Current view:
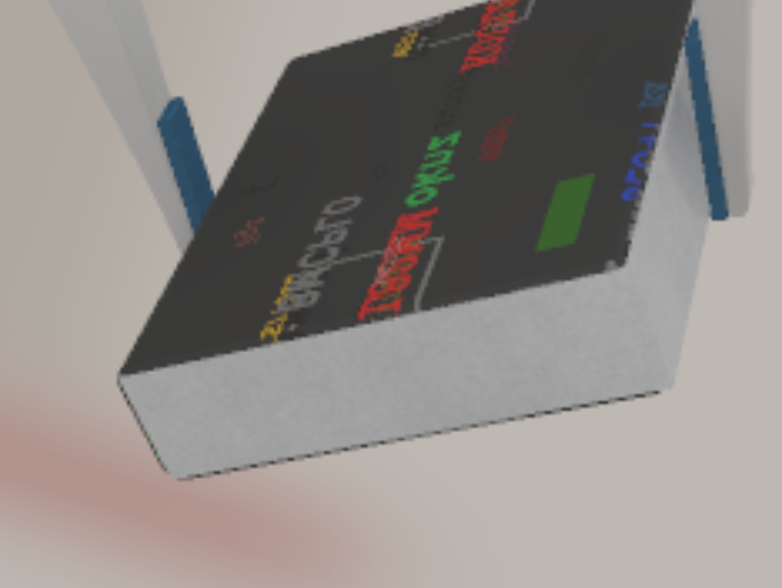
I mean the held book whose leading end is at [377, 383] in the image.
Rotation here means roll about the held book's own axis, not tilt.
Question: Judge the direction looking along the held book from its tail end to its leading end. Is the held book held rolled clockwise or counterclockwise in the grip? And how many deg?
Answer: Clockwise, 7 degrees
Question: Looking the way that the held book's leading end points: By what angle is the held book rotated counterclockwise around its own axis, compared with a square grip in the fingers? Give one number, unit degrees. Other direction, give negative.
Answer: -7
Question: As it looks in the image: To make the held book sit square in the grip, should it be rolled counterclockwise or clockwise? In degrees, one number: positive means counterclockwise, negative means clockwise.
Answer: -7
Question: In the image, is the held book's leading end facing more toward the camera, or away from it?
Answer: Toward
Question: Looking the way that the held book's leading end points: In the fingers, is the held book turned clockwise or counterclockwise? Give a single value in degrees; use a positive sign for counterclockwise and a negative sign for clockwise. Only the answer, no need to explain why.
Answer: -7
